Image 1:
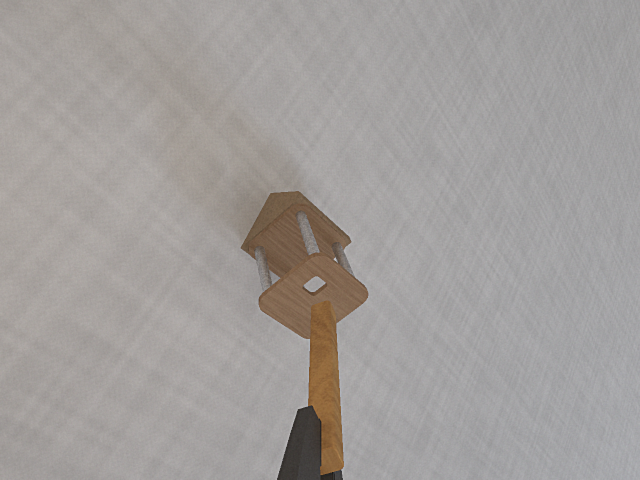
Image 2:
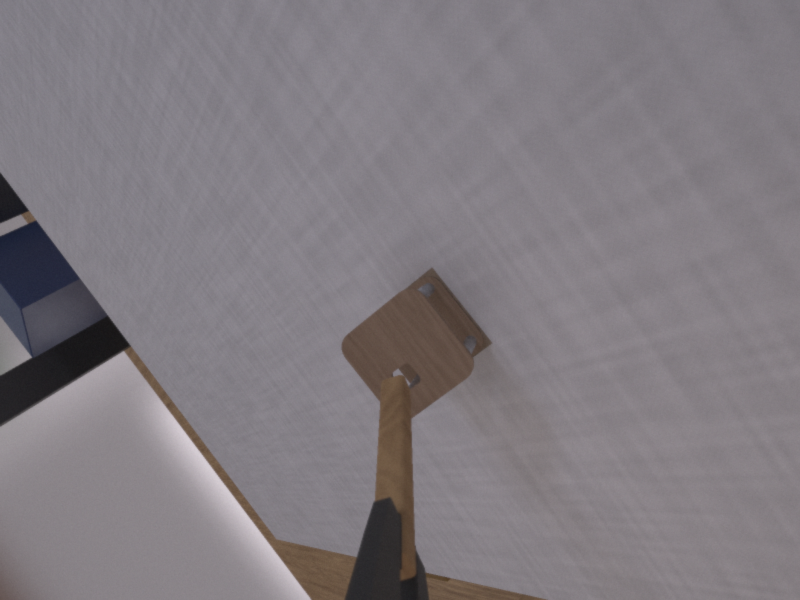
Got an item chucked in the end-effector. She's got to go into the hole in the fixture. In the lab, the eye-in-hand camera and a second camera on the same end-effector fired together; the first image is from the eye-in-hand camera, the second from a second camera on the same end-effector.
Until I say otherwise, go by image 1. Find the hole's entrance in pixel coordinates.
(314, 286)

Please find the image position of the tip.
(323, 310)

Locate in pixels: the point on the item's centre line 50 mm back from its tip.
(324, 393)

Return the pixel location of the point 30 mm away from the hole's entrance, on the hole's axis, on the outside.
(331, 338)

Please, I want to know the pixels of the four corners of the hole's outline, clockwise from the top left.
(300, 287), (316, 275), (329, 285), (313, 297)

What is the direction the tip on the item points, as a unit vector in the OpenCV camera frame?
[0.00, -0.39, 0.92]

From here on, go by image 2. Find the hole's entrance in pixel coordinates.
(405, 377)

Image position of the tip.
(395, 387)

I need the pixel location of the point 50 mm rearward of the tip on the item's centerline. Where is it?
(394, 486)

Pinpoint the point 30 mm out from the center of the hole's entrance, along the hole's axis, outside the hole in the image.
(385, 404)

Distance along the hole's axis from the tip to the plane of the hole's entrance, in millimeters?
14.3 mm

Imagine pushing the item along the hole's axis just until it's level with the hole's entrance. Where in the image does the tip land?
(404, 375)

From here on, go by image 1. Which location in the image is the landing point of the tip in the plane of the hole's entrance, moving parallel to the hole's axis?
(315, 287)

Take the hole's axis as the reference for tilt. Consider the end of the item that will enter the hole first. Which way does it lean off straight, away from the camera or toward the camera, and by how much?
Away from the camera, 16.7°

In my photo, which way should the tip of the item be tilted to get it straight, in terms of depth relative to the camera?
Toward the camera

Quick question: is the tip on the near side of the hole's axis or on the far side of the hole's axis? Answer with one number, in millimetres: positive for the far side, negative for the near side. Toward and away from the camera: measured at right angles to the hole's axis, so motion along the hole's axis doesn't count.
0.9

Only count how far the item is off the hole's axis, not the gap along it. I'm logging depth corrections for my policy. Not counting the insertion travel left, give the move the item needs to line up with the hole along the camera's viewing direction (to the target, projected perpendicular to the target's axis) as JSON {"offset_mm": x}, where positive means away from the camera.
{"offset_mm": -0.9}

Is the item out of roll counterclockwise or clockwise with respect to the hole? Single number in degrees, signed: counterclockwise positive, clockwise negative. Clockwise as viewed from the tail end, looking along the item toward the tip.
-20.8

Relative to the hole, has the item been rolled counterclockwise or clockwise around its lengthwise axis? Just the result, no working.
Clockwise
